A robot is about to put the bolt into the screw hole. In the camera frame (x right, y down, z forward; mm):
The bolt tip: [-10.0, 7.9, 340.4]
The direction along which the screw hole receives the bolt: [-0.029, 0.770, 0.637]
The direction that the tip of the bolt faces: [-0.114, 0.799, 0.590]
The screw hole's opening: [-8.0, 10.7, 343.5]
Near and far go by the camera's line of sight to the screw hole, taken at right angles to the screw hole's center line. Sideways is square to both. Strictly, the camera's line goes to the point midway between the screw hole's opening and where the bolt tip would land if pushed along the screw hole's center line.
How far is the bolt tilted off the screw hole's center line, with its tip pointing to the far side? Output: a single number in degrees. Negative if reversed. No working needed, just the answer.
-3.1
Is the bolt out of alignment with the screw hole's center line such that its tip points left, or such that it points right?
left
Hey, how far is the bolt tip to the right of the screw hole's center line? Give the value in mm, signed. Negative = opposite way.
-2.1
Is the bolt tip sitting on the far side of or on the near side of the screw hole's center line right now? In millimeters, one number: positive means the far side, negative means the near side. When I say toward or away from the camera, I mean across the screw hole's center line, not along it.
-0.6
